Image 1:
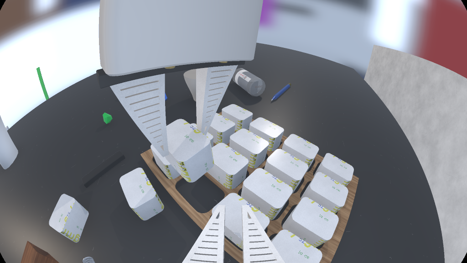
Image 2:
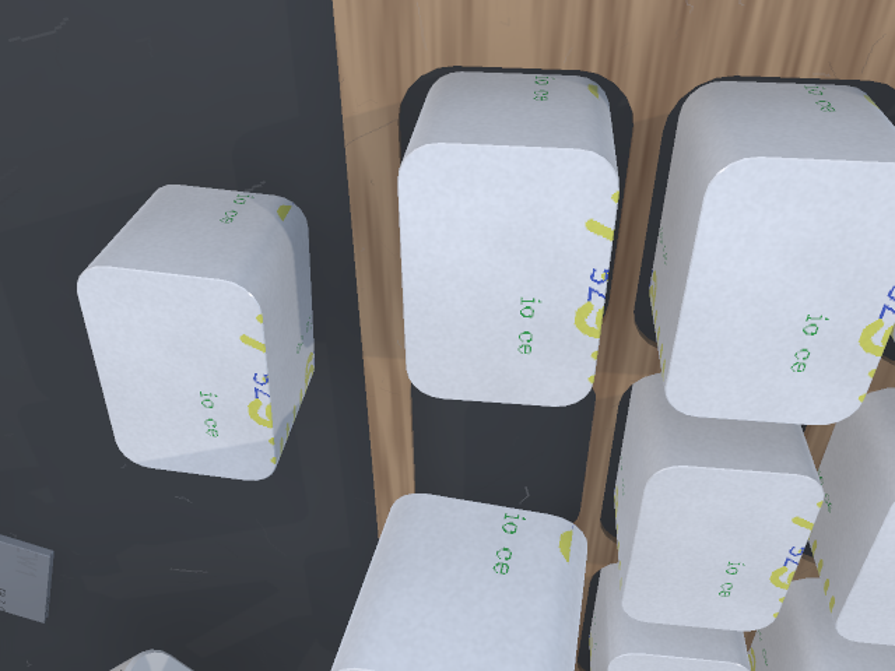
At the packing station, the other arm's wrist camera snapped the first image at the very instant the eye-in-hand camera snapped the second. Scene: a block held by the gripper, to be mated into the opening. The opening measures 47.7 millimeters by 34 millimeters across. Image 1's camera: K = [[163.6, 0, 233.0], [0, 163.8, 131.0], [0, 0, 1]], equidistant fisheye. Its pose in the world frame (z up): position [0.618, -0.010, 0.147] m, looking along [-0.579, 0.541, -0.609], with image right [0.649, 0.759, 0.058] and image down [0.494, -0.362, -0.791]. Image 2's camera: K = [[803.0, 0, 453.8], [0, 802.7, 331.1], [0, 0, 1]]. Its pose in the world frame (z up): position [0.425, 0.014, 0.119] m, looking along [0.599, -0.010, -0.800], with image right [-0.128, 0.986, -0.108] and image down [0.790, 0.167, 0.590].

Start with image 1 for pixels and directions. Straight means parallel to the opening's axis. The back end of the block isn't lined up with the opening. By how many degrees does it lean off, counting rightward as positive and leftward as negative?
-5°
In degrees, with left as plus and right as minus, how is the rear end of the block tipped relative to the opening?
+5°
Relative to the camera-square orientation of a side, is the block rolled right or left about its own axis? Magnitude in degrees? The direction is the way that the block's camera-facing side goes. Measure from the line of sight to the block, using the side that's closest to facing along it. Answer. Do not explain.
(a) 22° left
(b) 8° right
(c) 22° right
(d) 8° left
c
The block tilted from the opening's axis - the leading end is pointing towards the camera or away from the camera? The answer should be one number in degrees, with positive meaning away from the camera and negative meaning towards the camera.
+3
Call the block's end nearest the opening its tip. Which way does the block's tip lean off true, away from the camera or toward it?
Away
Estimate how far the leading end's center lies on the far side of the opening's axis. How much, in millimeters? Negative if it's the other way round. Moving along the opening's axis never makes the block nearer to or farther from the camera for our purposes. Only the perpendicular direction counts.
+7
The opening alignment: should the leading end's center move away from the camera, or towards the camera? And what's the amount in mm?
7 mm towards
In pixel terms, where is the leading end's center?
(188, 159)
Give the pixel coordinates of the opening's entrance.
(199, 189)
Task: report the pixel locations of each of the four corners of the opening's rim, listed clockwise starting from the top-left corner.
(171, 184), (197, 167), (228, 194), (202, 216)
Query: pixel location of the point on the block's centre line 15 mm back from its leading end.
(184, 147)
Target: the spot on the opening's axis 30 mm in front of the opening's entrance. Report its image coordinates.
(195, 171)
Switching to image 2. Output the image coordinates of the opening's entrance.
(499, 457)
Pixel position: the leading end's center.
(484, 596)
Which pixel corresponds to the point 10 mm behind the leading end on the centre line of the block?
(471, 656)
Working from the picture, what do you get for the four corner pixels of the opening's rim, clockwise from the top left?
(408, 354), (601, 367), (576, 544), (415, 530)
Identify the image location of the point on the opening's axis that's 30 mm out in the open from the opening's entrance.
(487, 587)
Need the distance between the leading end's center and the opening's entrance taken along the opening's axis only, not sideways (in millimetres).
38
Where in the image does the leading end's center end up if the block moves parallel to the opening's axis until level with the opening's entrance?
(500, 425)
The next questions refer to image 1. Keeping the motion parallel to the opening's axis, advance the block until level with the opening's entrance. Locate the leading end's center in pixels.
(193, 184)
